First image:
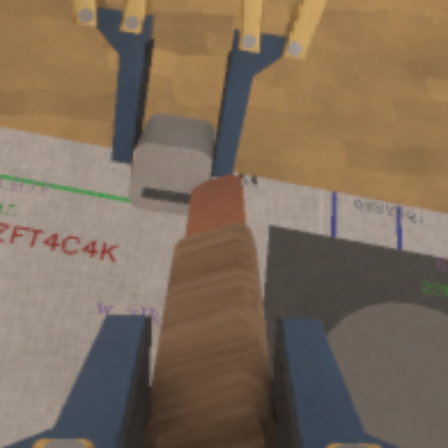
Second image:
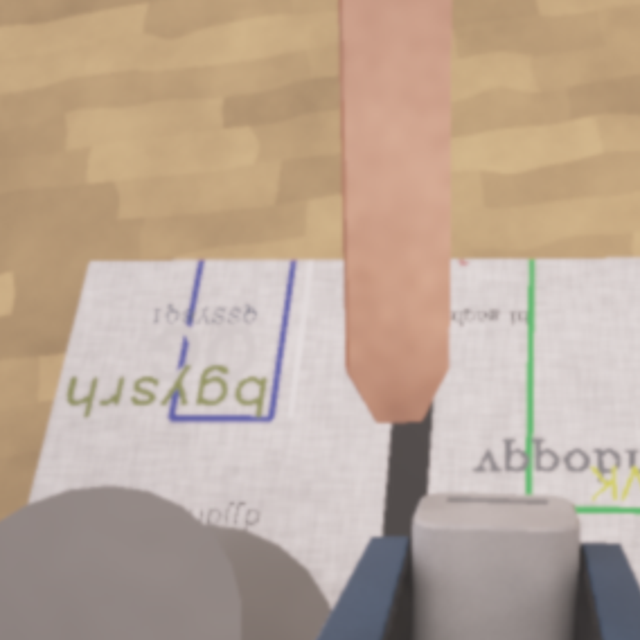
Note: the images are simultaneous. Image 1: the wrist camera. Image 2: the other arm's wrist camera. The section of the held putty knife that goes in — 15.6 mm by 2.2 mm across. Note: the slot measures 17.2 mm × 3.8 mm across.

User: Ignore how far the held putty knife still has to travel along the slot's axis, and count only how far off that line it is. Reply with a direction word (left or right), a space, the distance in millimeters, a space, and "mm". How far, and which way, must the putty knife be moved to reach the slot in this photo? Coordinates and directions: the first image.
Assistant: left 14.9 mm
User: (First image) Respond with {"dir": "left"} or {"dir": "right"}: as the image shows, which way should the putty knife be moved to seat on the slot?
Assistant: {"dir": "left"}
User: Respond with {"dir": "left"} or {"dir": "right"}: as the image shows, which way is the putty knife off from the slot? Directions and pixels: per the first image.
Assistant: {"dir": "right"}
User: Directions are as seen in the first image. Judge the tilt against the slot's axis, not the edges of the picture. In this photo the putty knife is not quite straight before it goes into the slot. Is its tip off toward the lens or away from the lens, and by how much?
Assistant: Away from the lens, 3.6°
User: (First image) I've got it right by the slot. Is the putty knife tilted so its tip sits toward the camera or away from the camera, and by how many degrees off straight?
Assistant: Tip away from the camera, 3.6°
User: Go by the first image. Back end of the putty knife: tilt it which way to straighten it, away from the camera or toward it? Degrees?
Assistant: Away from the camera, 3.6°
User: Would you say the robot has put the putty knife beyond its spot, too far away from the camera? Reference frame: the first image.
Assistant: No
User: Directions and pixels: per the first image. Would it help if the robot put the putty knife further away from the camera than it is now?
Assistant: Yes
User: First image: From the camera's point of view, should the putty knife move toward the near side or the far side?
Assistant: Toward the far side.
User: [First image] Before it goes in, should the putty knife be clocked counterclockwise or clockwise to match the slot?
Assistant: clockwise
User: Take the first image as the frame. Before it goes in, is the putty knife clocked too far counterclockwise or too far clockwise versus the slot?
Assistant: counterclockwise
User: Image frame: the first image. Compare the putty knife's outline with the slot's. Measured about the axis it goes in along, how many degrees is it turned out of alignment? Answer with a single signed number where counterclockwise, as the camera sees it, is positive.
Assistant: +24.9 degrees
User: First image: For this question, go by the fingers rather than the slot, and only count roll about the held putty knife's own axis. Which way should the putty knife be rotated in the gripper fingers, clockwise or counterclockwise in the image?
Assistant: Clockwise
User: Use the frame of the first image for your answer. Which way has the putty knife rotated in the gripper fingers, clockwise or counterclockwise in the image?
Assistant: Counterclockwise
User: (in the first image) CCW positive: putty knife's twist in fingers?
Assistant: +17.9°
